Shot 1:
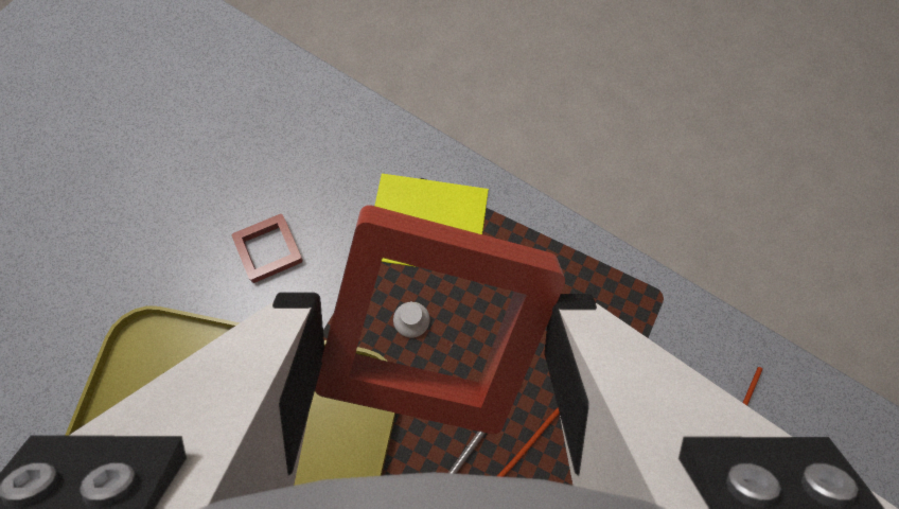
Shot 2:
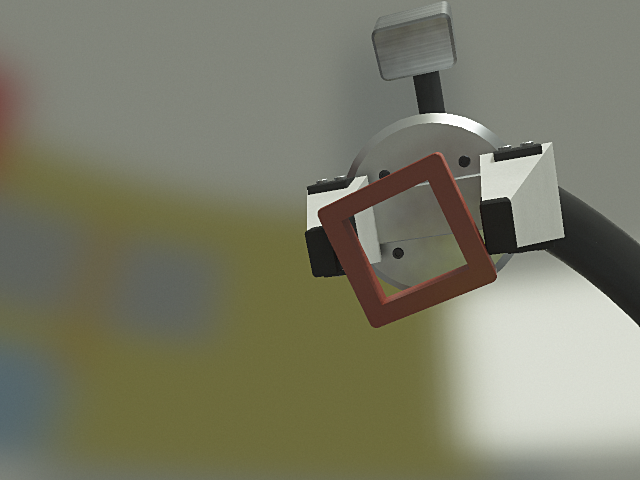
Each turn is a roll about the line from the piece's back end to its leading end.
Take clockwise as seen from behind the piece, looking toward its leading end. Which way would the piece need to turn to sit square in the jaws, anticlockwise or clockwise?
Anticlockwise
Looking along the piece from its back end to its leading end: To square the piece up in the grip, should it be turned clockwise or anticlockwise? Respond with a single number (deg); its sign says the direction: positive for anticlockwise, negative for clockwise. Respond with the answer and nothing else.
16
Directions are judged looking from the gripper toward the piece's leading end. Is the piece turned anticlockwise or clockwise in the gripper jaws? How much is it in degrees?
16 degrees clockwise
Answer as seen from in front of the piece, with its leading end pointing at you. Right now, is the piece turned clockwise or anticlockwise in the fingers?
Anticlockwise
